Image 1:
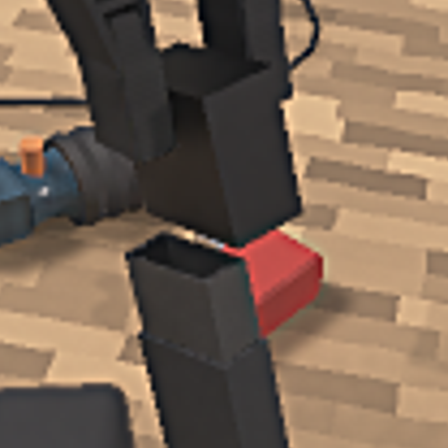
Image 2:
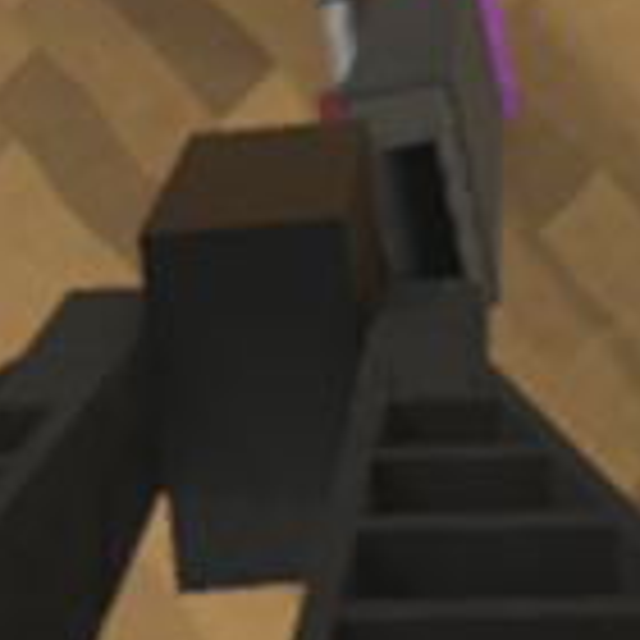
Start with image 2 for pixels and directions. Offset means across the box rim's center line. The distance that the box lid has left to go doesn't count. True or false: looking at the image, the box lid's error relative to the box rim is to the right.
False
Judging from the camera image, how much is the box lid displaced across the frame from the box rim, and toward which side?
9.8 mm toward the left
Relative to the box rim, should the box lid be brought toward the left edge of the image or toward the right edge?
It should be brought toward the right edge.
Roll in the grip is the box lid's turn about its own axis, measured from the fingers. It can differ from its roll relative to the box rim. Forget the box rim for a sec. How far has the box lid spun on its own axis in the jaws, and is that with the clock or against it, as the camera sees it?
4 degrees against the clock
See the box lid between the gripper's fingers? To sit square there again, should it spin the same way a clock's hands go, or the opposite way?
It should spin the same way as a clock's hands, by 4°.
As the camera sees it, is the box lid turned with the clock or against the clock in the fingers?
against
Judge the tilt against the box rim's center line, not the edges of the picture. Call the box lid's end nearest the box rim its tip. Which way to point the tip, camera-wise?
Away from the camera.
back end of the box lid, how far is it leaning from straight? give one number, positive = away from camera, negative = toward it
+2°
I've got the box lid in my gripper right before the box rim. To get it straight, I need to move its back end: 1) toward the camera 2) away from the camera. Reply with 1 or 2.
1
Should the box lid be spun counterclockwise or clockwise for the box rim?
Counterclockwise
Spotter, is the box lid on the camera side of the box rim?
No
